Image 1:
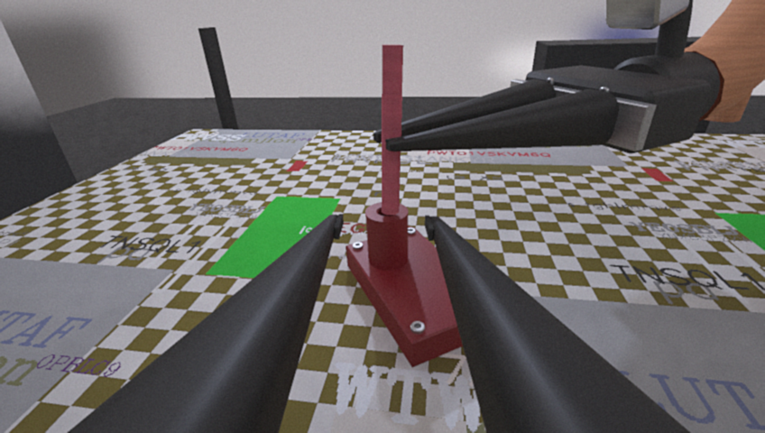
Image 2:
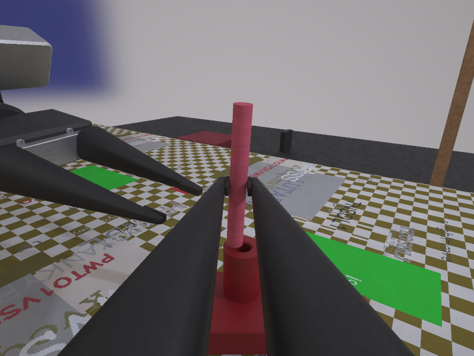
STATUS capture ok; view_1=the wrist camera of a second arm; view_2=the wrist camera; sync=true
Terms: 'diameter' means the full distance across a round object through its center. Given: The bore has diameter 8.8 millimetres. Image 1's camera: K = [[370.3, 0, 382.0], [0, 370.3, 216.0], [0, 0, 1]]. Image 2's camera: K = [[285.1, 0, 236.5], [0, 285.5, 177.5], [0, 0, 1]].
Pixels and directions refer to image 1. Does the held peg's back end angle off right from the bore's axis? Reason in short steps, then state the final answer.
Leading end at [390, 211]
50 mm back along its center line: [391, 103]
If it were straight, that would be at [387, 105]
The difference has a component of 4.6 px right
At about 2.39 px/mm, that's 4.6 / 2.39 = 1.9 mm
Its back end leans asin(1.9 / 50) = 2° that way, so its leading end points left
=> Yes
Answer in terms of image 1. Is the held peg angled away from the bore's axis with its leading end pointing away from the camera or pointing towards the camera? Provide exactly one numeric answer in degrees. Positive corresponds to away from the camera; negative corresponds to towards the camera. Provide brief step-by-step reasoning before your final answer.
If it were straight, the held peg would be seen about 62° from end-on
It's seen about 65° from end-on
Its back end leans 65 - 62 = 3° away from the camera, so its leading end points towards the camera
=> -3
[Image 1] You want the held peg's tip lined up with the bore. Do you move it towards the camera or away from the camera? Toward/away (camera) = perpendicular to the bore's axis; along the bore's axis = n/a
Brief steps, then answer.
Image 1: leading end at [390, 211], bore at [386, 211]
Image 2: leading end at [234, 242], bore at [242, 246]
Let g be the gap along the axis, d the offset away from image 1's camera, and s the offset to the right in image 1
s ≈ 1.8 mm
In image 1 it looks 0.0 mm out along the axis: 0.88 g + 0.47 d = 0.0
In image 2 it looks -4.5 mm across the axis (right is positive): 0.92 d - 0.38 s = -4.5
Solving: g = 2.2 mm, d = -4.1 mm
=> Away
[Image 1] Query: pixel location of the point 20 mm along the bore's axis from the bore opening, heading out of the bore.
[385, 173]
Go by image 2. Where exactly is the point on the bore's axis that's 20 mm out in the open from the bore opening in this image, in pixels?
[243, 213]
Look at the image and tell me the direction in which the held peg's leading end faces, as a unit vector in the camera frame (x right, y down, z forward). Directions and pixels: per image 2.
[-0.05, 0.91, 0.40]
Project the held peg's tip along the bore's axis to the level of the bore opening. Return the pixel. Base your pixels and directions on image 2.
[234, 246]
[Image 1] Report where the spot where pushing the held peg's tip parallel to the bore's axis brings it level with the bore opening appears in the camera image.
[390, 215]
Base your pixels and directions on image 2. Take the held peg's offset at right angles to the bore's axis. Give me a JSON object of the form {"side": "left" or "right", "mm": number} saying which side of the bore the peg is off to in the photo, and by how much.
{"side": "left", "mm": 4.5}
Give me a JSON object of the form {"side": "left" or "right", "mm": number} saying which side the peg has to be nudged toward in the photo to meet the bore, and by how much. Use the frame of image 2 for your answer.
{"side": "right", "mm": 4.5}
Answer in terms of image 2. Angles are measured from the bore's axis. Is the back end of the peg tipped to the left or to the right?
right
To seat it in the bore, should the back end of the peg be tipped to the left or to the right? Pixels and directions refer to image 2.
left
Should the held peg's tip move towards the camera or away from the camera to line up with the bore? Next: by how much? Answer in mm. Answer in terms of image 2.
0.0 mm
